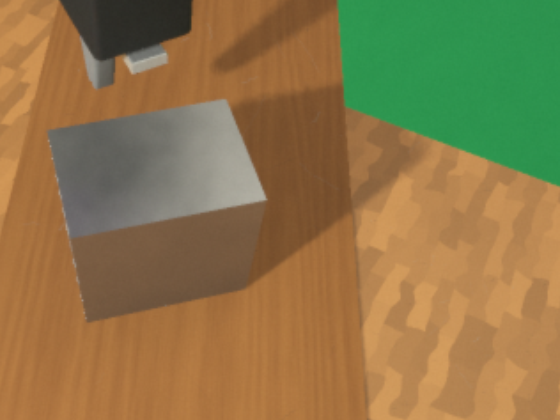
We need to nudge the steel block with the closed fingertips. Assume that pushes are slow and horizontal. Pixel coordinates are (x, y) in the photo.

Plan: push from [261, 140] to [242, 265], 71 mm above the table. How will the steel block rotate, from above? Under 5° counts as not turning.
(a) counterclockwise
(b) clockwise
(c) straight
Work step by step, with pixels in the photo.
In the photo, it goes mostly down.
The center of mass is at [153, 215]. Projected to the push's height, it's at [153, 177].
The push's line passes right of the center of mass.
Pushing down, right of the center of mass, turns it clockwise.
Answer: b
